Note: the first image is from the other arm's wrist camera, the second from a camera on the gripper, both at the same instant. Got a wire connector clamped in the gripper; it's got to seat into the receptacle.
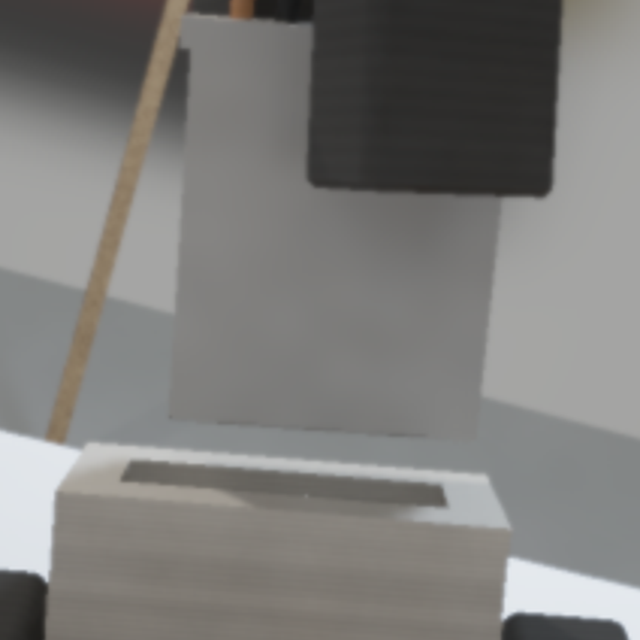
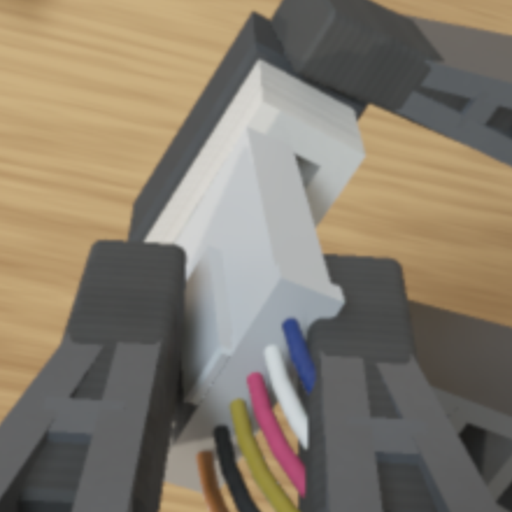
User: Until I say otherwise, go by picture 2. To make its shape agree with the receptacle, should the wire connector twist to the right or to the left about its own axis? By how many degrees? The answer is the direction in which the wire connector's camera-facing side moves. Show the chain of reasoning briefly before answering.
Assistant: Across its leading end, its midline runs from (198, 204) to (243, 222)
Matched to the receptacle, that would run from (198, 203) to (243, 222)
So it's rolled about 2° to the left
Answer: right, 2 degrees
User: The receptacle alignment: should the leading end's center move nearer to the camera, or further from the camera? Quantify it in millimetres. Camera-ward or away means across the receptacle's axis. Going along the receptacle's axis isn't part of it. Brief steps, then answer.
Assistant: Picture 2: leading end at (221, 213), receptacle at (247, 230)
Picture 1: leading end at (321, 419), receptacle at (285, 482)
Let g be the gap along the axis, d the offset away from picture 2's camera, and s the offset to the right in picture 2
s ≈ -2.8 mm
In picture 2 it looks -1.9 mm out along the axis: 0.52 g + 0.86 d + 0.02 s = -1.9
In picture 1 it looks 4.5 mm out along the axis: 0.97 g - 0.13 d - 0.22 s = 4.5
Solving: g = 3.4 mm, d = -4.2 mm
Answer: further, 4.2 mm
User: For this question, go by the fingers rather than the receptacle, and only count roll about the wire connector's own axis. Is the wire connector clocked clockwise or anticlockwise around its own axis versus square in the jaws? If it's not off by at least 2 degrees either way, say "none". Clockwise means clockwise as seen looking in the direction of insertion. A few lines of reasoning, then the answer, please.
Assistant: Across its leading end, its midline runs from (198, 204) to (243, 222)
Square in the fingers, that would run from (195, 213) to (246, 212)
So it's rolled about 25° clockwise
Answer: clockwise
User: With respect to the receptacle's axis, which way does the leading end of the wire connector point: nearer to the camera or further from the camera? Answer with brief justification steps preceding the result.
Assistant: If it were straight, the wire connector would be seen about 30° from end-on
It's seen about 33° from end-on
Its rear end leans 33 - 30 = 3° further from the camera, so its leading end points nearer to the camera
Answer: nearer
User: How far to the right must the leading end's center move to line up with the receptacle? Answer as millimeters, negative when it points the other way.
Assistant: 2.8
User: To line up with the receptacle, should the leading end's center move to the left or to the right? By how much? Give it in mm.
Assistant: right, 2.8 mm
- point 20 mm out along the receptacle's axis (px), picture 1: (309, 183)
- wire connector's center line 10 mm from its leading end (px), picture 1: (333, 279)
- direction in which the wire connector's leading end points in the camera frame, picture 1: [-0.08, 0.98, 0.20]
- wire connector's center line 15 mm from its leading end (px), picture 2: (233, 301)
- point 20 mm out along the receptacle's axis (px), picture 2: (250, 343)
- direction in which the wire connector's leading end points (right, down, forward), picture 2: [-0.13, -0.37, 0.92]
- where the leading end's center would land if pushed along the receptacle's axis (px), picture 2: (221, 197)
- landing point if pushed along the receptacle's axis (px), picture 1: (317, 468)
